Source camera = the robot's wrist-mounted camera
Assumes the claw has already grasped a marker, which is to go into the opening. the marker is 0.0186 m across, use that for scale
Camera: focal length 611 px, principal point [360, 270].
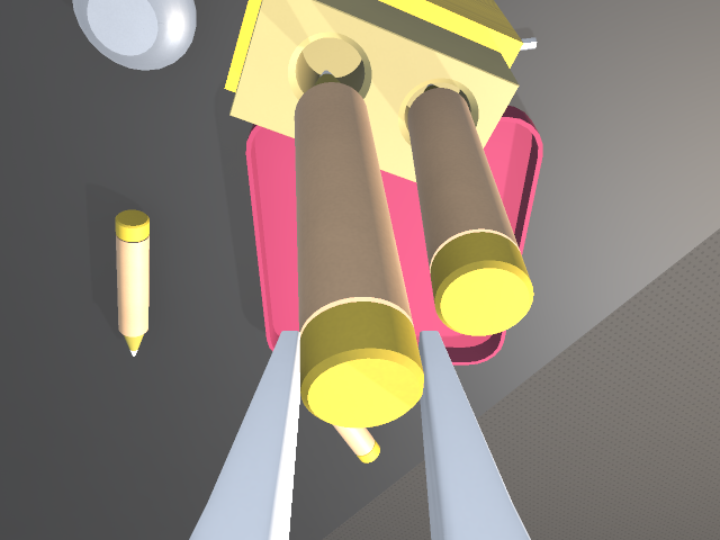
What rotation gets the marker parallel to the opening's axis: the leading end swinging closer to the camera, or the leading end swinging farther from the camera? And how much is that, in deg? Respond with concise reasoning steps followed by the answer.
Leading end at [326, 73]
50 mm back along its center line: [337, 167]
If it were straight, that would be at [315, 151]
The difference has a component of 13.0 px farther from the camera
At about 4.08 px/mm, that's 13.0 / 4.08 = 3.2 mm
Its back end leans asin(3.2 / 50) = 4° that way, so its leading end points closer to the camera
Answer: 4 degrees farther
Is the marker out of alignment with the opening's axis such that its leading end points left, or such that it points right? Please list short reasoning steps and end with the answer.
Leading end at [326, 73]
50 mm back along its center line: [337, 167]
If it were straight, that would be at [315, 151]
The difference has a component of 23.4 px right
At about 4.53 px/mm, that's 23.4 / 4.53 = 5.2 mm
Its back end leans asin(5.2 / 50) = 6° that way, so its leading end points left
Answer: Left
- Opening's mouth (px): [329, 75]
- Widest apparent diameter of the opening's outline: 71 px
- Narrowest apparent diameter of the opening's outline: 68 px
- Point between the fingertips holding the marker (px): [359, 345]
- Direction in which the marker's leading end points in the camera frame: [-0.09, -0.66, 0.75]
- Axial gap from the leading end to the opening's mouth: 1.7 mm
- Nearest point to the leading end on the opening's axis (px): [329, 77]
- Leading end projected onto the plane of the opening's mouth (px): [326, 71]
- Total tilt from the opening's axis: 7 degrees
